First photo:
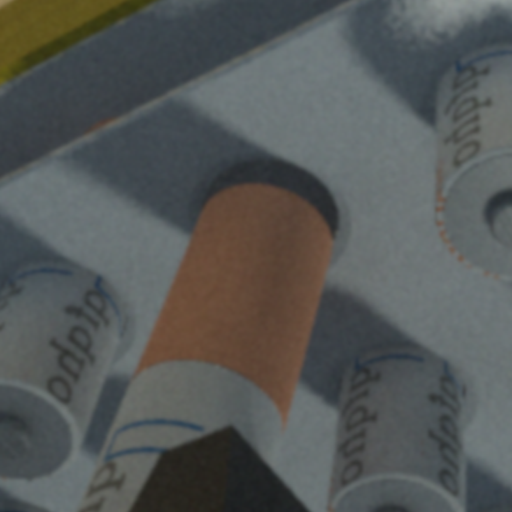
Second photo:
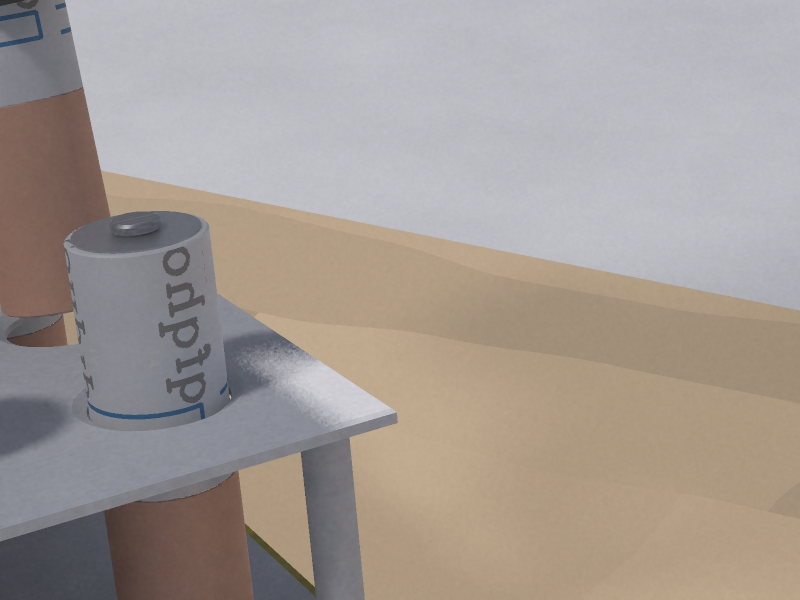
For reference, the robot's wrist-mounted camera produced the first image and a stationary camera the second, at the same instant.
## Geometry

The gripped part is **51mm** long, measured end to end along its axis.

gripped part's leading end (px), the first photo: x=266, y=234
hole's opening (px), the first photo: x=269, y=221
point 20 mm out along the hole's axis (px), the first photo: x=240, y=351
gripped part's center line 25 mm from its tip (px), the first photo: x=200, y=427
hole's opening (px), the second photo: x=68, y=318
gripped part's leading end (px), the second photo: x=64, y=301
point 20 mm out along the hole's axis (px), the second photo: x=43, y=152
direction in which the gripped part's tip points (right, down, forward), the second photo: [0.16, 0.96, 0.24]
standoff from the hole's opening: 2.2 mm
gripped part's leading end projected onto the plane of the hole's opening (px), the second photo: x=67, y=318
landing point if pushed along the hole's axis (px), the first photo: x=268, y=222
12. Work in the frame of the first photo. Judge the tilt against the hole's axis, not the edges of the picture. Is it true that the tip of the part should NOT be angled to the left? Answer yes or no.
no
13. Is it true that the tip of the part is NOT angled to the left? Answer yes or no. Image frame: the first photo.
yes
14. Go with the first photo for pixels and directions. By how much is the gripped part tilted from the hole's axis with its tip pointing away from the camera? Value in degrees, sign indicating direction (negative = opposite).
-6
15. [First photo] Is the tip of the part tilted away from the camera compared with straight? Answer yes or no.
no
